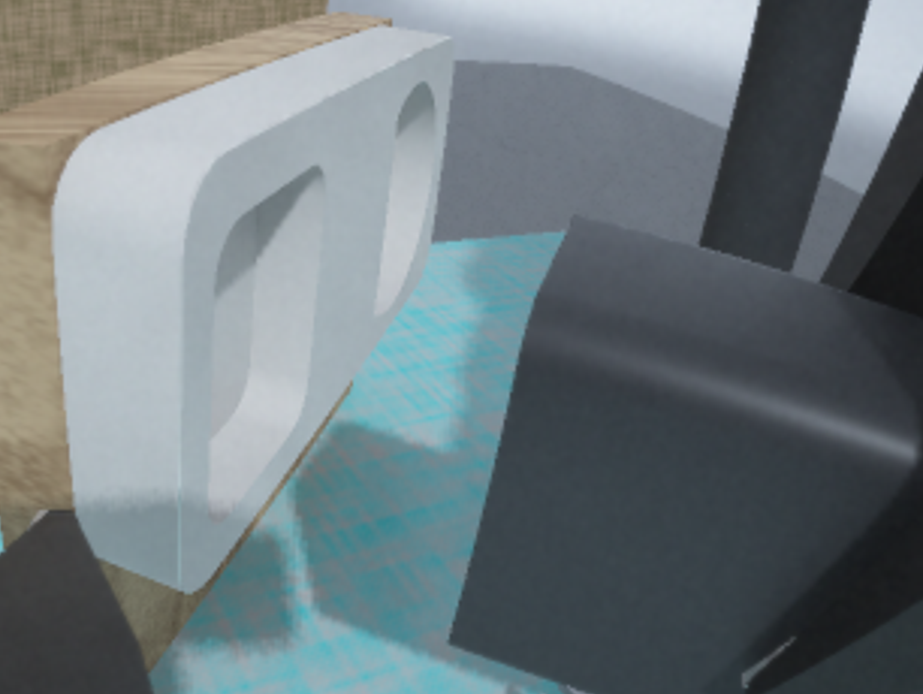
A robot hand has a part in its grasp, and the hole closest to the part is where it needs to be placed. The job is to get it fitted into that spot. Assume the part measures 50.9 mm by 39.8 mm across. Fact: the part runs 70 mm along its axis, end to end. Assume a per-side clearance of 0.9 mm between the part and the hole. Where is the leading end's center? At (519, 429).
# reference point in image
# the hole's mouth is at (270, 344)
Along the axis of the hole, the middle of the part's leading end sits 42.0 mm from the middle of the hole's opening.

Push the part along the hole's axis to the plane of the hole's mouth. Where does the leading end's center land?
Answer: (229, 346)
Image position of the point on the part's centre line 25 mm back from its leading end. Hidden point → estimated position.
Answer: (700, 485)
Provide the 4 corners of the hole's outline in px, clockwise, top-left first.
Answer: (215, 234), (328, 154), (304, 415), (207, 543)
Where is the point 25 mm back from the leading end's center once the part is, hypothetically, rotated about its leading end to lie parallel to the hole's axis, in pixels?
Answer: (698, 484)
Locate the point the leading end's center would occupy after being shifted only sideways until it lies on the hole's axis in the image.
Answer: (525, 416)
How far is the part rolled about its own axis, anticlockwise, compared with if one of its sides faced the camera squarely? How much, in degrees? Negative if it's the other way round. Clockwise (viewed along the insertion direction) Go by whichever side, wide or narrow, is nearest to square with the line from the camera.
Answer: 32.3
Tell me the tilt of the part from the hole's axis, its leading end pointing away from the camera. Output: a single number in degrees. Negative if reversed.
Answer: 3.5
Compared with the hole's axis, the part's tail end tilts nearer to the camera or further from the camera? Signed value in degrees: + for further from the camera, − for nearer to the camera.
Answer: -3.5
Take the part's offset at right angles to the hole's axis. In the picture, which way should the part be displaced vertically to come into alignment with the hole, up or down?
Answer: Up
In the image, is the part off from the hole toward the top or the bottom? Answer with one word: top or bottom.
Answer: bottom
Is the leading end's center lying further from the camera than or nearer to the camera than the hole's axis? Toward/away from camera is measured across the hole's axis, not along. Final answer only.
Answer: Nearer
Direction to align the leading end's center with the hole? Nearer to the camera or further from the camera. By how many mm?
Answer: 17.2 mm further
